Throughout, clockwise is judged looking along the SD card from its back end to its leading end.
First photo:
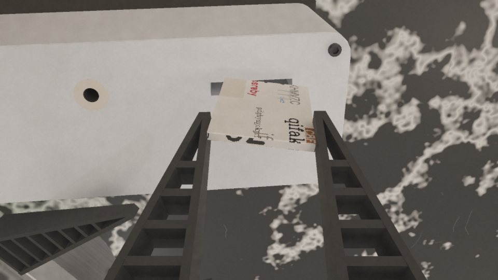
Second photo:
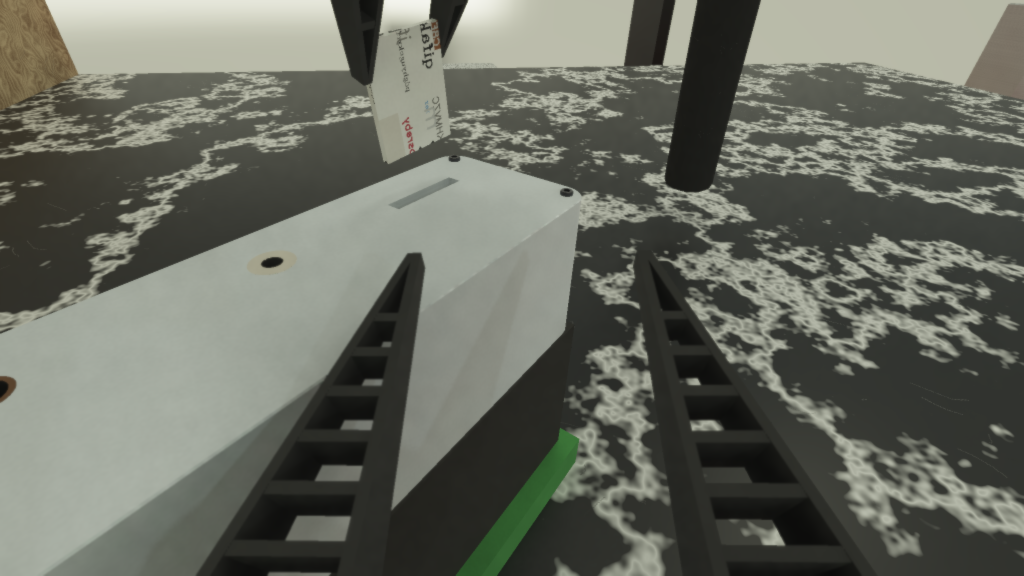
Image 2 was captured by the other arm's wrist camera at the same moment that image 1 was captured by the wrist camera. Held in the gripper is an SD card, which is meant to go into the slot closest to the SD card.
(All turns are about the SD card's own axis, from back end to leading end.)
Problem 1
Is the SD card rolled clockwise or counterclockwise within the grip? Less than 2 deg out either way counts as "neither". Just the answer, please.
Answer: Clockwise
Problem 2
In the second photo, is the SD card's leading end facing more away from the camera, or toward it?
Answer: Away
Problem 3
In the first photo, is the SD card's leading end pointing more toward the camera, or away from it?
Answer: Away
